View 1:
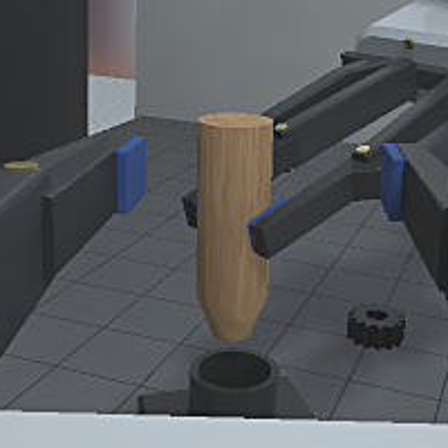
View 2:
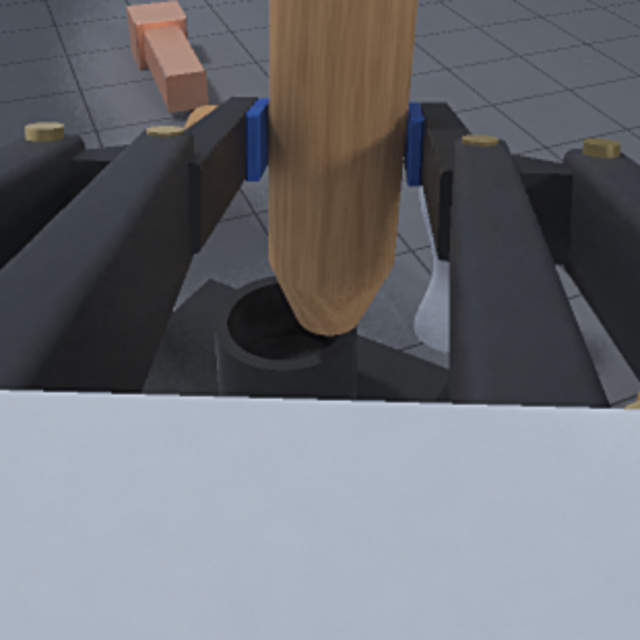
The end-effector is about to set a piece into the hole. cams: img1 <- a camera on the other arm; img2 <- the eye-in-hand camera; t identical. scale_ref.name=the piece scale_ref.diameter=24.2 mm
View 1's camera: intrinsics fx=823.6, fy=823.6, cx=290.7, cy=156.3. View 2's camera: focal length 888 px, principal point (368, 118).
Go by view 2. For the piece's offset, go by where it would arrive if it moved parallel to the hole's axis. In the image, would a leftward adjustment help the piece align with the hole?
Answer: Yes
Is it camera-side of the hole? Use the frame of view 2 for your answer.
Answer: Yes.
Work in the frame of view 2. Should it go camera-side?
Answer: No.
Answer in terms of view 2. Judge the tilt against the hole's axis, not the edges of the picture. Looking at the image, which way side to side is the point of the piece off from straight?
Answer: Left
